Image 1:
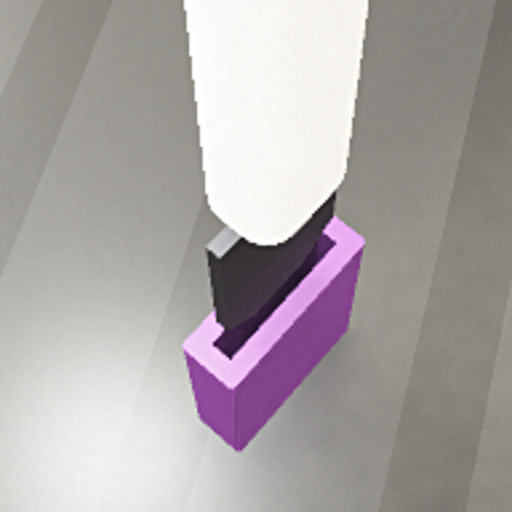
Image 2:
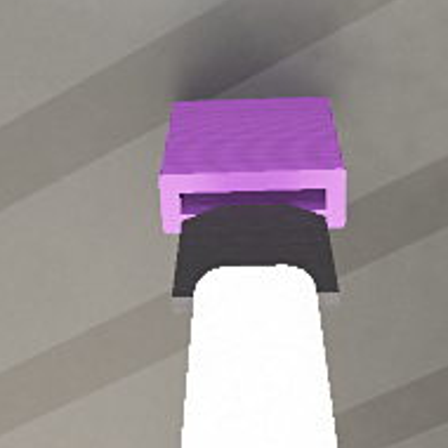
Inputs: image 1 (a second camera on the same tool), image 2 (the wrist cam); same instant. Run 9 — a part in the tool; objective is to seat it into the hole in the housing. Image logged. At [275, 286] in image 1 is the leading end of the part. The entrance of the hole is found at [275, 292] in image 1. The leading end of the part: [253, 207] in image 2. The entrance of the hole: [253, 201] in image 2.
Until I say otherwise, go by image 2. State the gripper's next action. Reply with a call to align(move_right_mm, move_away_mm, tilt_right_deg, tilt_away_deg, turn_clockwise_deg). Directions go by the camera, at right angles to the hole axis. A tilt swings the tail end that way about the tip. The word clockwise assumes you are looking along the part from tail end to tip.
align(0.0, 0.0, 0, 0, 0)
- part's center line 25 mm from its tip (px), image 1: [276, 223]
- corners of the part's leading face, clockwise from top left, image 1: [296, 258], [302, 262], [253, 315], [248, 311]
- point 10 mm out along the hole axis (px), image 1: [275, 269]
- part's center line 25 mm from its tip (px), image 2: [254, 267]
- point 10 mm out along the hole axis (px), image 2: [253, 223]
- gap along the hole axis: 2.7 mm
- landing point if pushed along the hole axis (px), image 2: [253, 201]
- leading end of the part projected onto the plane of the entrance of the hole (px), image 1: [275, 292]
